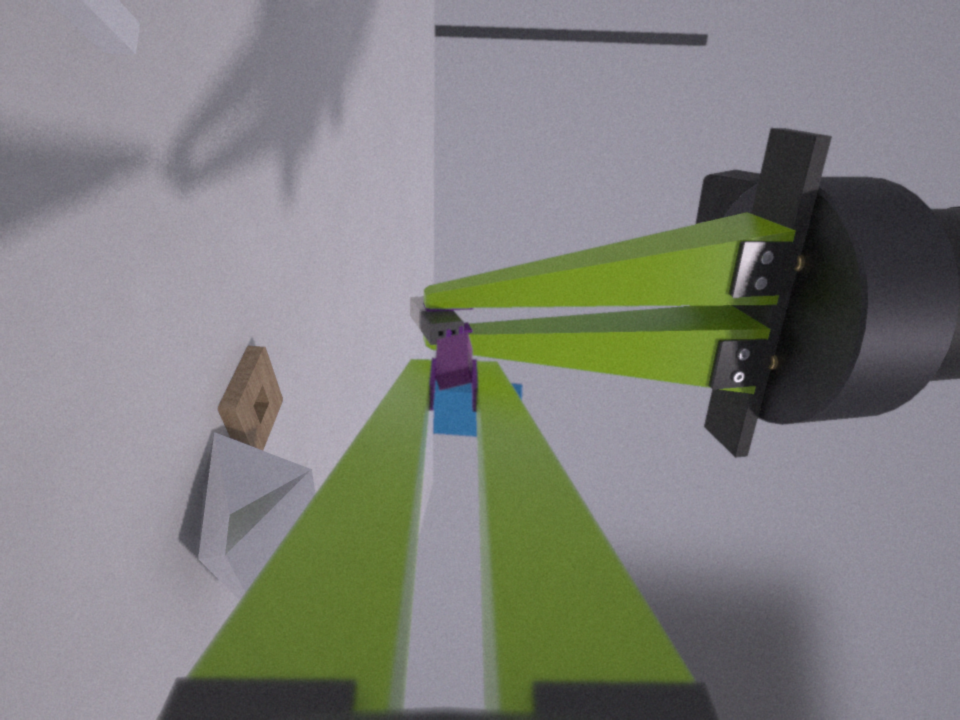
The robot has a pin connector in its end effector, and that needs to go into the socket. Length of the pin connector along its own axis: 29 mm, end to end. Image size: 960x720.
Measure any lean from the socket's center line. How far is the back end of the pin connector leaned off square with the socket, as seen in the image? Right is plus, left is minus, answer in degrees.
-19°
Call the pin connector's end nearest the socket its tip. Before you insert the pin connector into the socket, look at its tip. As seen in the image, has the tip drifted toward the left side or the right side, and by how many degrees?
The right side, 19 degrees
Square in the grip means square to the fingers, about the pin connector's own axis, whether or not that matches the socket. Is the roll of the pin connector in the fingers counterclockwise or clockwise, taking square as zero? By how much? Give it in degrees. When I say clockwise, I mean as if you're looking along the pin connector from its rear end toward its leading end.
counterclockwise, 17°
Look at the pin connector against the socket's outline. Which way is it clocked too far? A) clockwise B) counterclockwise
B
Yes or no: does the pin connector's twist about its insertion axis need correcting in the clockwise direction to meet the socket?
Yes
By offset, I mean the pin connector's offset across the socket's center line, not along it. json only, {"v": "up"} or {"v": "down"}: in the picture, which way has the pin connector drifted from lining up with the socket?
{"v": "up"}
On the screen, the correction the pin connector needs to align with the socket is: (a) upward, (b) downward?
(b) downward
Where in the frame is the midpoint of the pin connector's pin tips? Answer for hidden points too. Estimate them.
[455, 329]
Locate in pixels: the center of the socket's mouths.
[447, 333]
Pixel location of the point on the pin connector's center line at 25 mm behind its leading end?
[454, 371]
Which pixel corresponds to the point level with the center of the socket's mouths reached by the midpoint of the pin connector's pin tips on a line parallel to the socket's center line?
[446, 319]
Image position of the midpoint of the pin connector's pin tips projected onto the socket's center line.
[455, 343]
